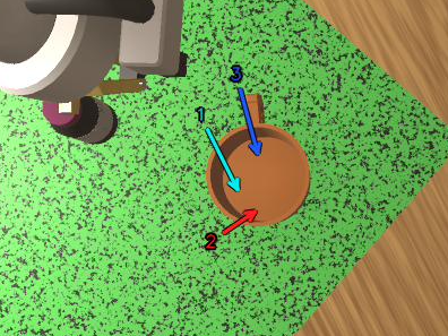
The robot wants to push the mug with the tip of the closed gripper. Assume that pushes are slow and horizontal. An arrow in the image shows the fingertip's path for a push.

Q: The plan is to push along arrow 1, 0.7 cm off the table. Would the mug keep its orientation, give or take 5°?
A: No
